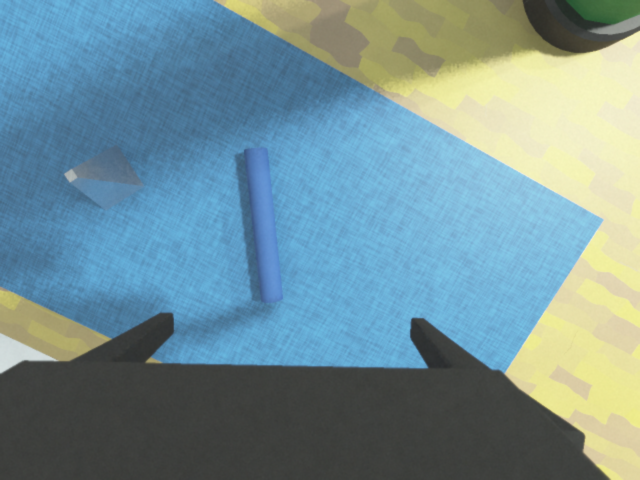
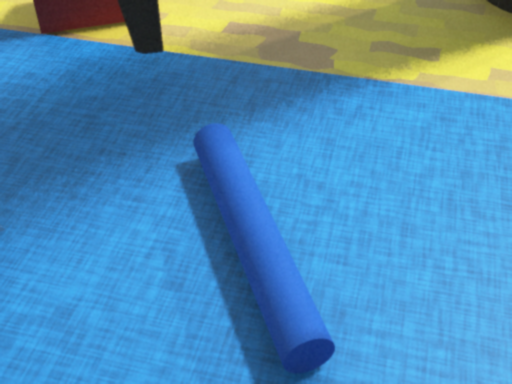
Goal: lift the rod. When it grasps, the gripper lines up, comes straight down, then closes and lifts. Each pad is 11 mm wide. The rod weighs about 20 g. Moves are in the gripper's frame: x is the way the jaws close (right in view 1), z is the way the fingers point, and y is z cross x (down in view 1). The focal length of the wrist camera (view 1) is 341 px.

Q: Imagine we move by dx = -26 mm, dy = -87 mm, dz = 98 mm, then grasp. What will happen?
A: It's held firmly, and lifts cleanly.

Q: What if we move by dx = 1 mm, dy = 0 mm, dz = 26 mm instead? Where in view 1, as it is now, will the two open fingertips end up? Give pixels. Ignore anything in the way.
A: (196, 303) and (399, 307)

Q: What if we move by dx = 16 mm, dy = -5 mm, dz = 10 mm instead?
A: (215, 304) and (438, 309)
